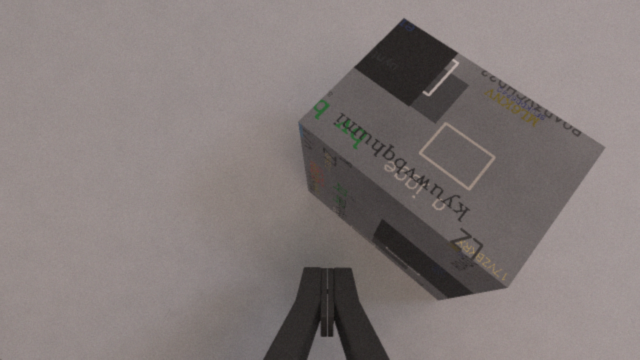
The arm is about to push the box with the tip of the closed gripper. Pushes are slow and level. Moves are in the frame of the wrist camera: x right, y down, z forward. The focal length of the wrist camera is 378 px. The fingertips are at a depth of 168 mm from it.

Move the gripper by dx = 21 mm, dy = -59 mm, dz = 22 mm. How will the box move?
It slides, and turns clockwise by about 30° (seen from above).

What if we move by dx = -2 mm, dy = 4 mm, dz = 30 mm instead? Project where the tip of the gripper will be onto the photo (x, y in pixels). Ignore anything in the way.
[322, 270]

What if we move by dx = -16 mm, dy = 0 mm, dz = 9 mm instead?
[293, 272]

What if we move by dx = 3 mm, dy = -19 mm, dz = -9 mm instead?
[336, 238]

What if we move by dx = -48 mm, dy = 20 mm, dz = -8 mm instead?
[214, 330]
